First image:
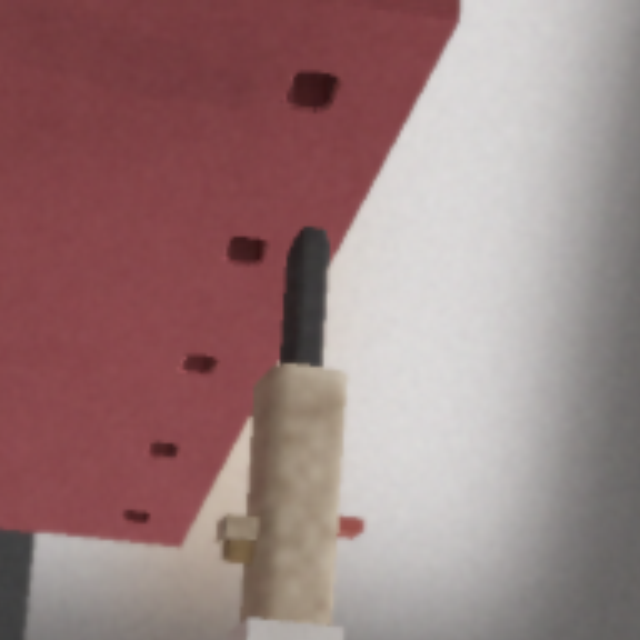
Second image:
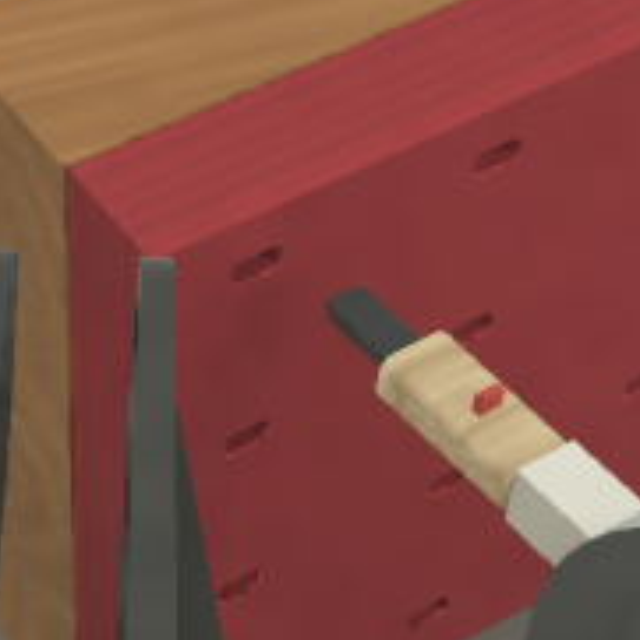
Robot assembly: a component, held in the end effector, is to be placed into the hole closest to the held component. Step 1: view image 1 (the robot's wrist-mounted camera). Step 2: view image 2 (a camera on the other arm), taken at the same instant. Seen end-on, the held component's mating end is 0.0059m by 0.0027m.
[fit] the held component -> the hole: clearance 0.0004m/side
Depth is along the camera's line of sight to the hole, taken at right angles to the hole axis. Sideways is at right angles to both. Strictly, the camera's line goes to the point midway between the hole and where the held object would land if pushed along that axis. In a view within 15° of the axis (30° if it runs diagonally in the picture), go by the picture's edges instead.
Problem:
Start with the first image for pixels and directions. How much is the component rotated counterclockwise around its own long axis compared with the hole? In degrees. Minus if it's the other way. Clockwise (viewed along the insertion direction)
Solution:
-4
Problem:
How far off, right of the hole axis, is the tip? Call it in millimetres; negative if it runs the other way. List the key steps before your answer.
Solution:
Tip at (309, 236), hole at (311, 92)
Gap along the axis ≈ 10.6 mm
Pushed straight in, it lands at (317, 117)
Its miss has a component of 7.7 px right
Scale that way ≈ 11.9 px/mm
Offset = 7.7 / 11.9 = 0.6 mm
Final answer: 0.6
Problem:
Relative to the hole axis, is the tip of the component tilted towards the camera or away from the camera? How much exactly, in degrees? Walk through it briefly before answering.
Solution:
If it were straight, the component would be seen about 68° from end-on
It's seen about 71° from end-on
Its back end leans 71 - 68 = 3° away from the camera, so its tip points towards the camera
Final answer: 3 degrees towards
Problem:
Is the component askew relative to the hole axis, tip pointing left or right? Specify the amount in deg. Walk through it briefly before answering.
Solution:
Tip at (309, 236)
30 mm back along its center line: (287, 586)
If it were straight, that would be at (285, 582)
The difference has a component of 2.2 px right
At about 12.07 px/mm, that's 2.2 / 12.07 = 0.2 mm
Its back end leans asin(0.2 / 30) = 0° that way
Final answer: 0 degrees
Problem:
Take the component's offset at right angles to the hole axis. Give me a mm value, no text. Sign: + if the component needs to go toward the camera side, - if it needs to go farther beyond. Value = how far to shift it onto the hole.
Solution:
4.6
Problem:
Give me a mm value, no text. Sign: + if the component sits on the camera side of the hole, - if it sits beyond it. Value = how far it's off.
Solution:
-4.6
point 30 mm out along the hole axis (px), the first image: (287, 441)
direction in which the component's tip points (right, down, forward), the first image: [0.06, -0.99, 0.08]
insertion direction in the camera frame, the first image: [0.07, -0.99, 0.14]
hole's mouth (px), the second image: (257, 266)
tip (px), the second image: (341, 298)
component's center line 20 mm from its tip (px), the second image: (455, 403)
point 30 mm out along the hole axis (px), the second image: (410, 430)
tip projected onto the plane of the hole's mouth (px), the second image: (289, 244)
